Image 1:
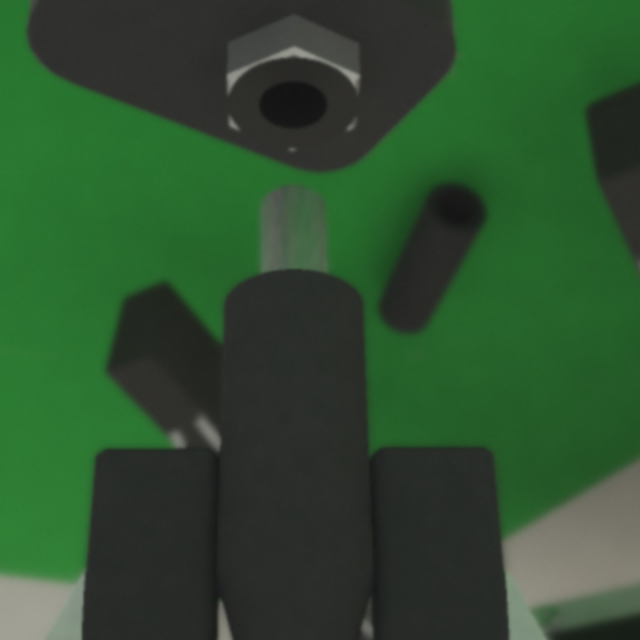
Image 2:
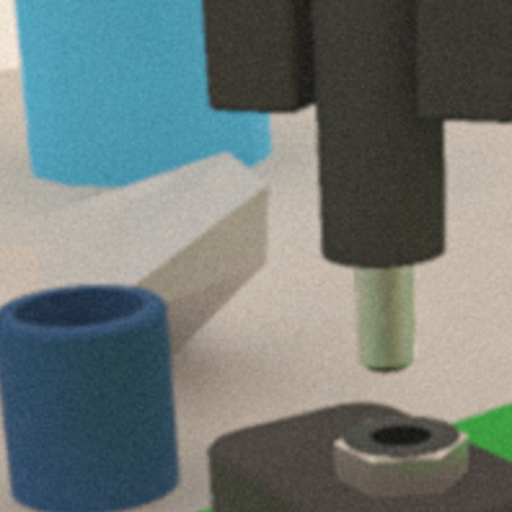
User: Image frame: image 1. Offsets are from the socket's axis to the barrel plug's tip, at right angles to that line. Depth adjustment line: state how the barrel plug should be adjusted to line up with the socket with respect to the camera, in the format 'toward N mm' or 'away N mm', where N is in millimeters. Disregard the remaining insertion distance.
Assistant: toward 2.8 mm
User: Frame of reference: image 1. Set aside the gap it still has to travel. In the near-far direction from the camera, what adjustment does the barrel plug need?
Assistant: Move it nearer the camera.
